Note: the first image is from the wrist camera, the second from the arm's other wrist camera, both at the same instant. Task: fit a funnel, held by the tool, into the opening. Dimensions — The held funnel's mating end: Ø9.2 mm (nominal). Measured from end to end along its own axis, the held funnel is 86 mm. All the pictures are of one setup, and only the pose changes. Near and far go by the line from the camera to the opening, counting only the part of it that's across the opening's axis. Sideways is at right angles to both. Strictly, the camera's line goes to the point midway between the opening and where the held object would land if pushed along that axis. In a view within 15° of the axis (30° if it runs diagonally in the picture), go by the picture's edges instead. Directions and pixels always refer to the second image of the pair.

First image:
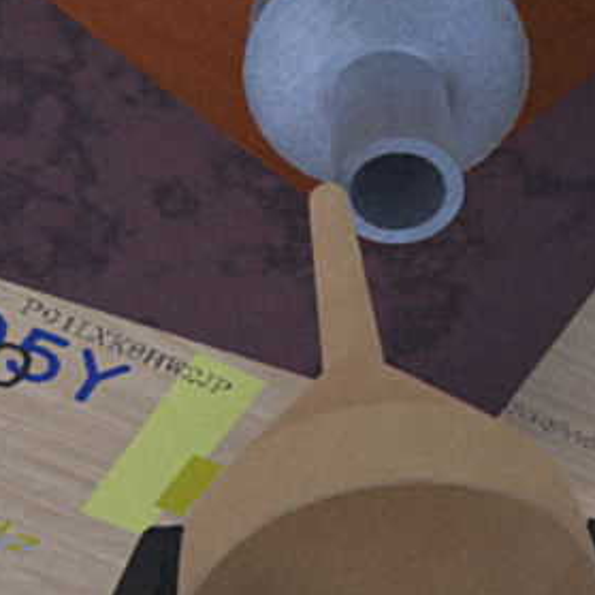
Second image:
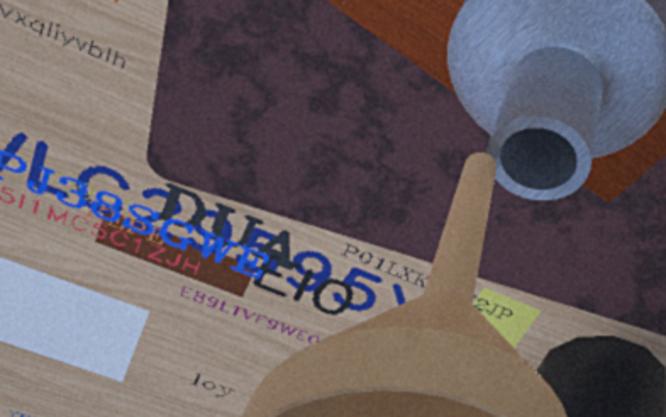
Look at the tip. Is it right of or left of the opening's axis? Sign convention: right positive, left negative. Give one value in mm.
-12.7

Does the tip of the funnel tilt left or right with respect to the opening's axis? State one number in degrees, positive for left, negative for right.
3

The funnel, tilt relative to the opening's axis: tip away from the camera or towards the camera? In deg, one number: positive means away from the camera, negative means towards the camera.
5

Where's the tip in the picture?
(480, 165)

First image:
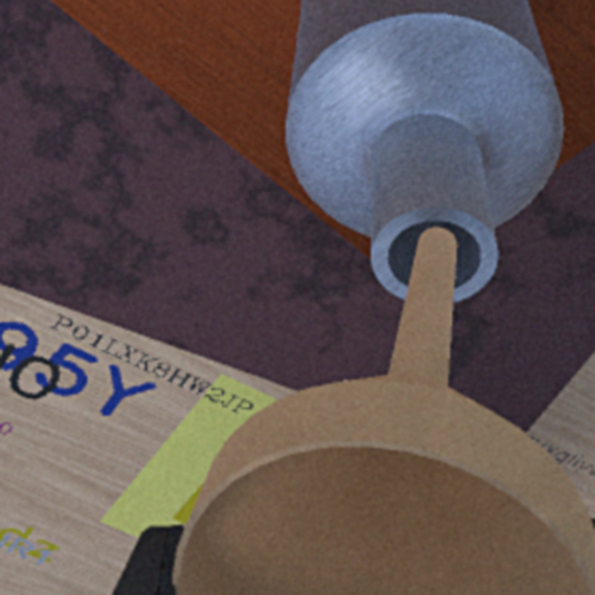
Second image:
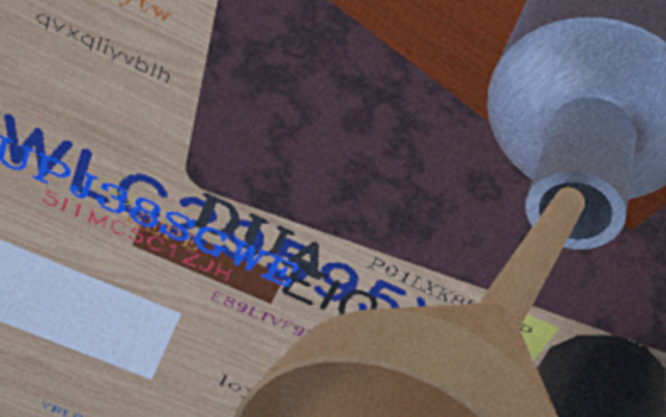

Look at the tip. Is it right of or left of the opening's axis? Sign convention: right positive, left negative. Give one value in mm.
-1.9

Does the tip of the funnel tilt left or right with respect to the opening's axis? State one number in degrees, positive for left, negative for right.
-10

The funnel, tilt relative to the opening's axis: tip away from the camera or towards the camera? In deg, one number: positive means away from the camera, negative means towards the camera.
9

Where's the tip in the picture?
(570, 201)

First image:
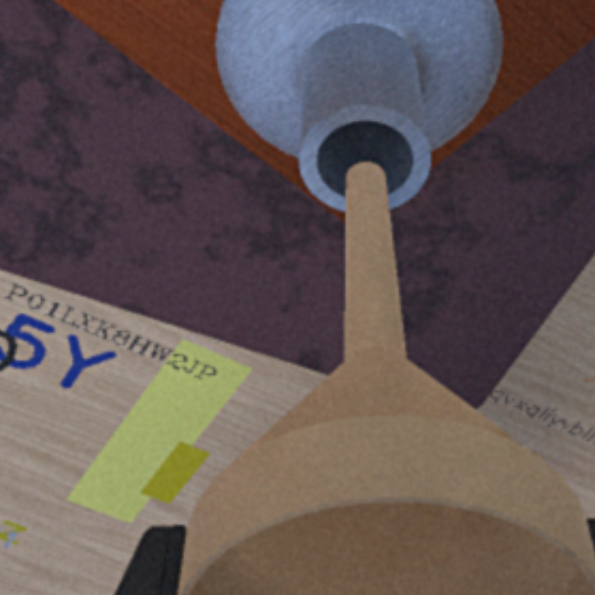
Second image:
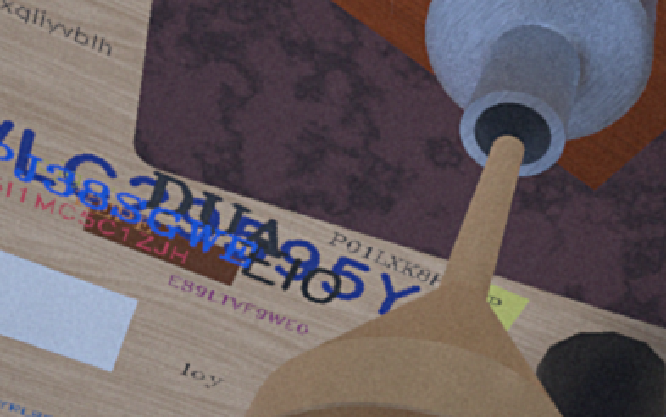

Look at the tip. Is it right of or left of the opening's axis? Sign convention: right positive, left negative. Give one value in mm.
0.0

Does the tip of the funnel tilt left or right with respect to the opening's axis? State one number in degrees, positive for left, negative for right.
0

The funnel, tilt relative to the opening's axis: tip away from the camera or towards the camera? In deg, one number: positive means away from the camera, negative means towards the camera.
0

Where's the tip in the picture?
(508, 148)

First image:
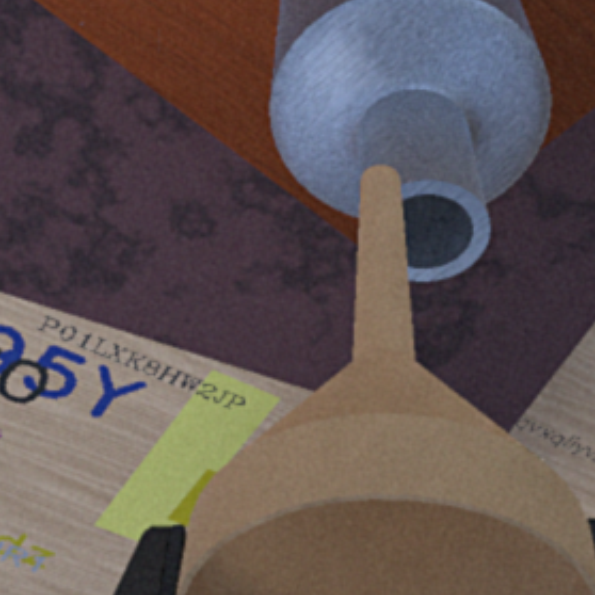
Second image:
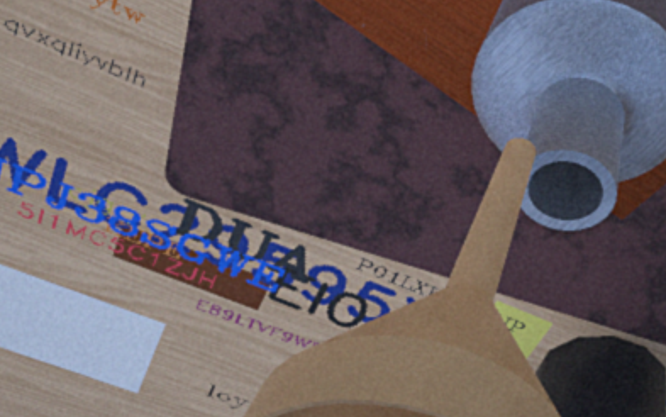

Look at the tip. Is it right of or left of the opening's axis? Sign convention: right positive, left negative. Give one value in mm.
-12.8

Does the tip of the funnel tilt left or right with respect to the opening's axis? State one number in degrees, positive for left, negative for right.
-2

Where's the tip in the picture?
(520, 150)

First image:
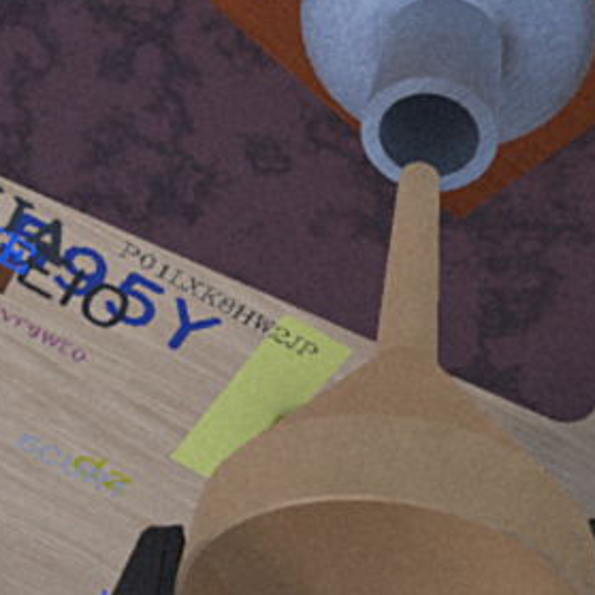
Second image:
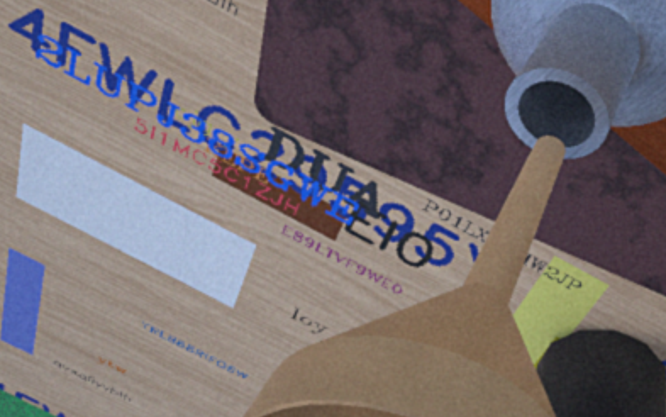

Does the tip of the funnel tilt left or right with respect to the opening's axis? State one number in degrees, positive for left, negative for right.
2

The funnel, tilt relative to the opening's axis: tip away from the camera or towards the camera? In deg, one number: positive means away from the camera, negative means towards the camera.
1

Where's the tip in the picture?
(550, 148)
